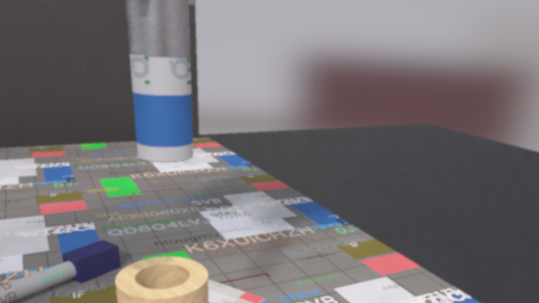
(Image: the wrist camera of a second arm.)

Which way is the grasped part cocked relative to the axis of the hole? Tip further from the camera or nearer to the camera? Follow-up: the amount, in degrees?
nearer, 1 degree
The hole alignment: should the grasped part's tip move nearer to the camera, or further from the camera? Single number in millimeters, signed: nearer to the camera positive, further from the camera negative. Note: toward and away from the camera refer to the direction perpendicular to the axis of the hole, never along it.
4
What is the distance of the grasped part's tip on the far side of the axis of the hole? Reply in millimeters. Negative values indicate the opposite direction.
4
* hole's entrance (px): (162, 276)
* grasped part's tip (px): (166, 156)
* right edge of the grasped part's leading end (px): (193, 156)
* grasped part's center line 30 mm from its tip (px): (159, 32)
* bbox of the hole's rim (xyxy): [134, 264, 189, 289]
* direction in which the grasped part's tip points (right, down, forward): [-0.05, 0.91, 0.41]
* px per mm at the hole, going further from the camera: 1.6
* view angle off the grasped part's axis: 77 degrees
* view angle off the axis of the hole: 62 degrees
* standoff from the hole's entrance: 34 mm
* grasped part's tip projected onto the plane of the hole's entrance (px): (172, 268)
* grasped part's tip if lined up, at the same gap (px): (154, 160)
